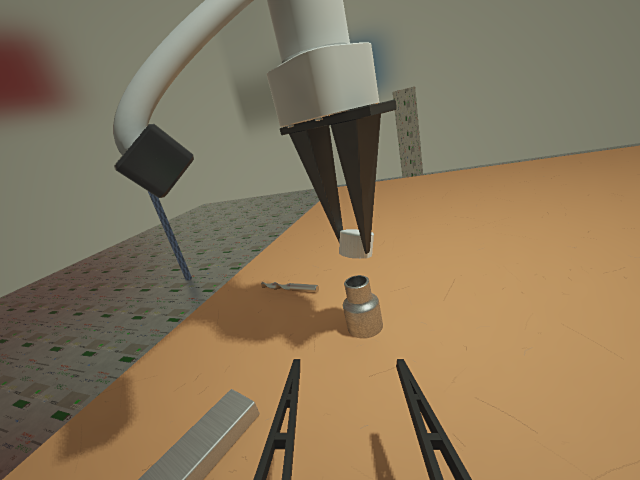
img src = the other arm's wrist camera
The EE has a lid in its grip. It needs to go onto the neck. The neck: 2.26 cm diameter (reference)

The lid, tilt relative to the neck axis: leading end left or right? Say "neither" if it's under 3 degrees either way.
left
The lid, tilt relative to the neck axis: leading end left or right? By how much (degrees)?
left, 14 degrees
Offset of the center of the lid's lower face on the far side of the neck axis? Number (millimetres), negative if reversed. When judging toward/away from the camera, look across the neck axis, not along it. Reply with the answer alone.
-2.3
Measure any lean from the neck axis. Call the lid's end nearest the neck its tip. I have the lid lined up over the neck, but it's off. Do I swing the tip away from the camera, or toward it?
Away from the camera.
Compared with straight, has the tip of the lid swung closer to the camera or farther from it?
closer
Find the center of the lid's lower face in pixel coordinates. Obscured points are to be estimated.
x=355, y=254
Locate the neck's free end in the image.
x=356, y=281
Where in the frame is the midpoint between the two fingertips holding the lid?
x=354, y=249
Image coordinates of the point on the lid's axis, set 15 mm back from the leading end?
x=356, y=236
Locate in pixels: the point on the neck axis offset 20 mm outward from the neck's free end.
x=352, y=261
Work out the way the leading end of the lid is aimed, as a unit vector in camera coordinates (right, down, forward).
[-0.04, 0.97, 0.22]
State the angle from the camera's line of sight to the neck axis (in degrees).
60 degrees
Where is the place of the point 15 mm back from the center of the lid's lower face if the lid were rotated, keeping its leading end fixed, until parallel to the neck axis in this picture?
x=352, y=237
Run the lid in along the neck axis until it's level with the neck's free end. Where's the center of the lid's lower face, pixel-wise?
x=360, y=281
